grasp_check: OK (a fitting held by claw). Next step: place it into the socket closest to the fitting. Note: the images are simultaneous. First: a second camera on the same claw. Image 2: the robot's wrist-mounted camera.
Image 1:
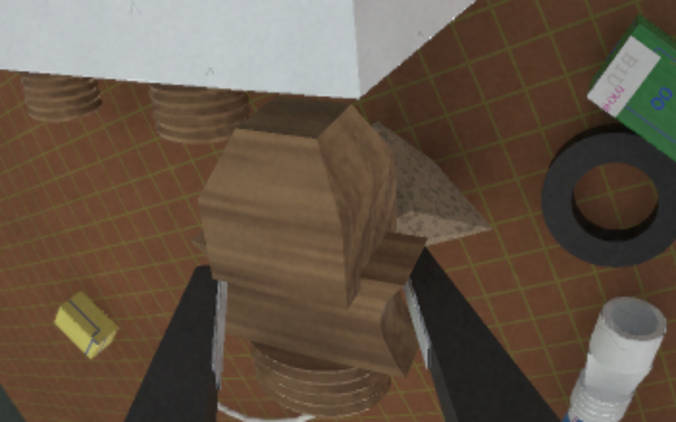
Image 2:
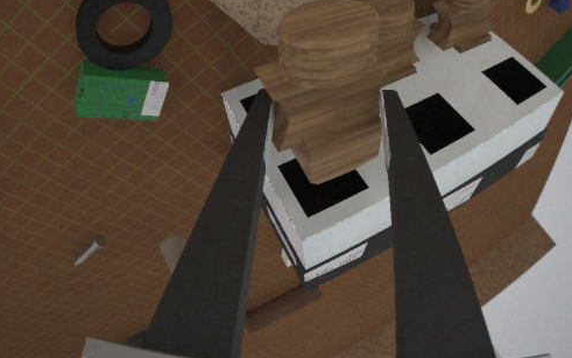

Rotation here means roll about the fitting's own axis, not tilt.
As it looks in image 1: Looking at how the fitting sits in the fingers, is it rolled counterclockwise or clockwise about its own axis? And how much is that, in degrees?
Clockwise, 28°
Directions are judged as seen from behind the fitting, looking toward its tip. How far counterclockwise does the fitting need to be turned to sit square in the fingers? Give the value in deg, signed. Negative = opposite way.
-28
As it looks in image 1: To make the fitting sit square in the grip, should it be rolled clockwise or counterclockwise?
Counterclockwise
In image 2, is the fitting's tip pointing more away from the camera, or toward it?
Away
